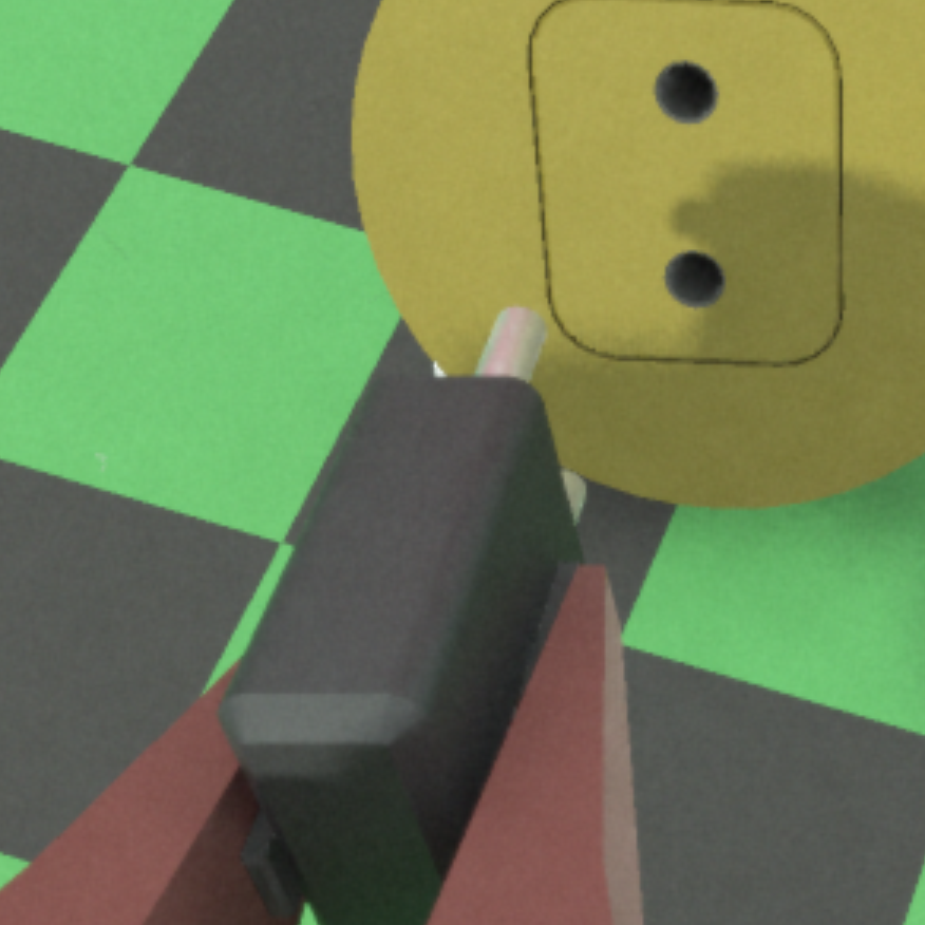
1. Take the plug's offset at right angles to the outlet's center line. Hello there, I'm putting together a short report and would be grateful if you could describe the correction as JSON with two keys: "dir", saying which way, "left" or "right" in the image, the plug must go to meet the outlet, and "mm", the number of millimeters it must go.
{"dir": "right", "mm": 11.4}

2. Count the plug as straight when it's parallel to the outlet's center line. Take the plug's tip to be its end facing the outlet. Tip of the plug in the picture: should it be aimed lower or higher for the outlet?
lower

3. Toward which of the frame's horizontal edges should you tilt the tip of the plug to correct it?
Toward the bottom edge

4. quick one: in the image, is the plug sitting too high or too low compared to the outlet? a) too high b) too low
b

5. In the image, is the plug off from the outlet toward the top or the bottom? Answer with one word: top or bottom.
bottom

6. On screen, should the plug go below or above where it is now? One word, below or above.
above

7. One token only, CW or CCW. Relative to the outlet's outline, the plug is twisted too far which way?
CCW

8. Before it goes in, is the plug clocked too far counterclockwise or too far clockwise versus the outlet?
counterclockwise
